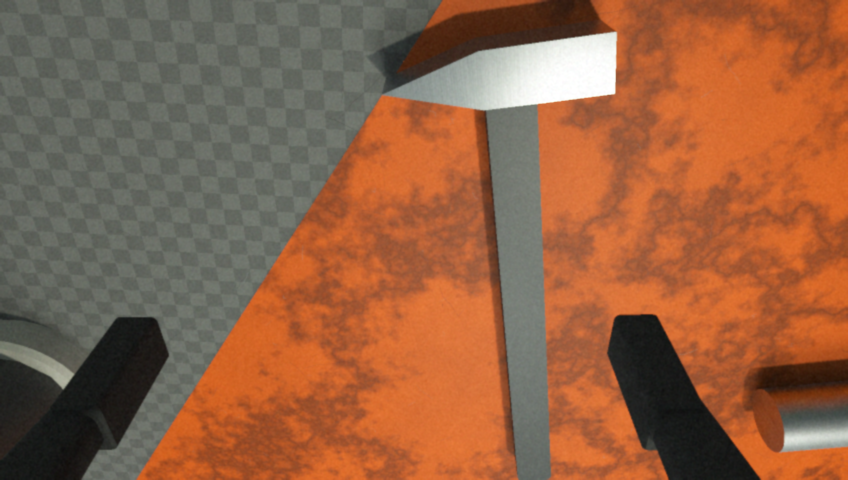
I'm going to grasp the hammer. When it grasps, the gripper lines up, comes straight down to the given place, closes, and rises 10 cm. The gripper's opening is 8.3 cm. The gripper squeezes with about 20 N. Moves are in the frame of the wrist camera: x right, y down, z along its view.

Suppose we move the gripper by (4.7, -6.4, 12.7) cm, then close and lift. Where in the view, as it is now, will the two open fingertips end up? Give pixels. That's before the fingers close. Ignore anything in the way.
(419, 128) and (622, 125)

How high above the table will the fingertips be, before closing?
2.6 cm

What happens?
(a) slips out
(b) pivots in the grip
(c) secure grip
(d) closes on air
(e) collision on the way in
d
